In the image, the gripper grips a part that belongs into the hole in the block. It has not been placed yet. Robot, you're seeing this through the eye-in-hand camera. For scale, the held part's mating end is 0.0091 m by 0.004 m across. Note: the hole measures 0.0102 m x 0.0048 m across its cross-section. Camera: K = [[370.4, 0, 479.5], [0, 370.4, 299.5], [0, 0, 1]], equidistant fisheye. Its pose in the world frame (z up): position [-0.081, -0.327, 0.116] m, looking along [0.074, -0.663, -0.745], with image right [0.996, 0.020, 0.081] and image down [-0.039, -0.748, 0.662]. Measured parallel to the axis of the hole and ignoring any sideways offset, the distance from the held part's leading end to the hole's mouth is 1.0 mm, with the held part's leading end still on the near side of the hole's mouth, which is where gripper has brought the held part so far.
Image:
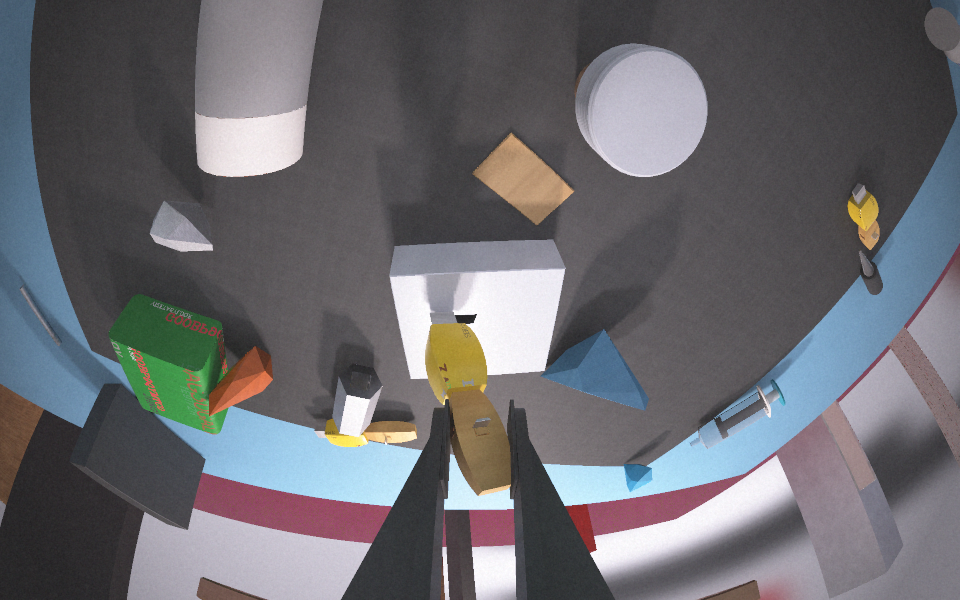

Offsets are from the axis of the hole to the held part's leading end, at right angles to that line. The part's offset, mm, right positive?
-8.4 mm
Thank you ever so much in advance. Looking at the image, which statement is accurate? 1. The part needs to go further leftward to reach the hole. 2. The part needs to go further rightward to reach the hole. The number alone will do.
2
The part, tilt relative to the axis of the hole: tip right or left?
left
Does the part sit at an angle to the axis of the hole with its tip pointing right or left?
left
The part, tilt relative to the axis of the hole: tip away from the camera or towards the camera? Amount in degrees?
towards, 5 degrees
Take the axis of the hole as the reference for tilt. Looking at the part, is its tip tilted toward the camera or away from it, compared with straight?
toward
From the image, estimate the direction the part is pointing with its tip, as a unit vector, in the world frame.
[-0.20, 0.08, -0.98]
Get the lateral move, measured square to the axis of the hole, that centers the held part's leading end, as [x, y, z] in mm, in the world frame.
[8.3, -3.5, 0.0]
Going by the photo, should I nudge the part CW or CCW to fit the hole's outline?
Nudge it 13° CCW.
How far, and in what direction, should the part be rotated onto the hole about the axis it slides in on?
13 degrees counterclockwise
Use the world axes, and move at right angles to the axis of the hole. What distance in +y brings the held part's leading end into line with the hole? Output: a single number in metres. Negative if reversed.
-0.0035
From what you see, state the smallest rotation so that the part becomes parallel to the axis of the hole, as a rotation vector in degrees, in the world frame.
[-5, -12, 0]
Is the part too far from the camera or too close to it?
Too close to the camera, by 3.4 mm.
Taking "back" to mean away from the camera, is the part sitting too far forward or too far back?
too far forward
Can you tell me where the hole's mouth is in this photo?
(463, 319)
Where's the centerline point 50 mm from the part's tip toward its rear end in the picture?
(479, 442)
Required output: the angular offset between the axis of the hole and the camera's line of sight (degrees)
45 degrees
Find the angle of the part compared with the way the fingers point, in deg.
18 degrees
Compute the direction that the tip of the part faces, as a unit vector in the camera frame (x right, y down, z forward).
[-0.28, -0.70, 0.66]
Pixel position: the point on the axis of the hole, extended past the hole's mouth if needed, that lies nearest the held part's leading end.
(463, 321)
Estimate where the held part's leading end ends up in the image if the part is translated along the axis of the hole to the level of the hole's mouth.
(440, 313)
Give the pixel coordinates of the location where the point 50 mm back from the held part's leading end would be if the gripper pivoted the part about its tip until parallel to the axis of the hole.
(442, 441)
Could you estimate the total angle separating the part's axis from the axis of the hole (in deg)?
13 degrees
